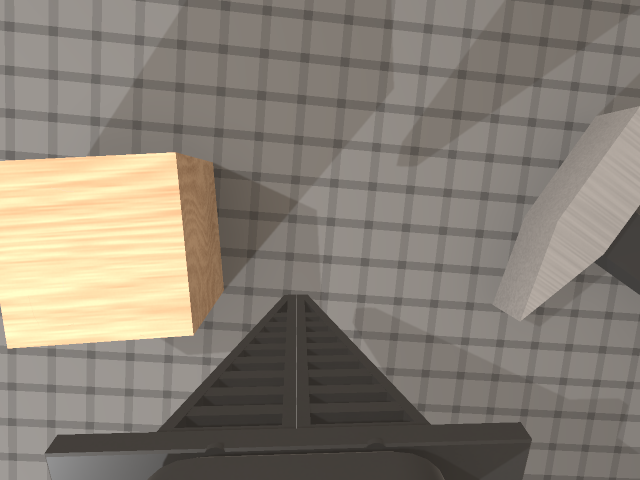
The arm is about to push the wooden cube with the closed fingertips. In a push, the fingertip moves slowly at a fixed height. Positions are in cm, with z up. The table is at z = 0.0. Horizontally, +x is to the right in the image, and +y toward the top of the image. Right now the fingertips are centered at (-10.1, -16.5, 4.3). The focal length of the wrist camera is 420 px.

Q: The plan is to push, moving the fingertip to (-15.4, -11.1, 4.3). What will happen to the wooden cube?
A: It slides, and turns counterclockwise by about 25° (seen from above).

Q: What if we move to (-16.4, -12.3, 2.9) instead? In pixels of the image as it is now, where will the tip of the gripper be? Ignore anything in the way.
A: (147, 201)

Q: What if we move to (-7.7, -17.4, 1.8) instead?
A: (347, 305)
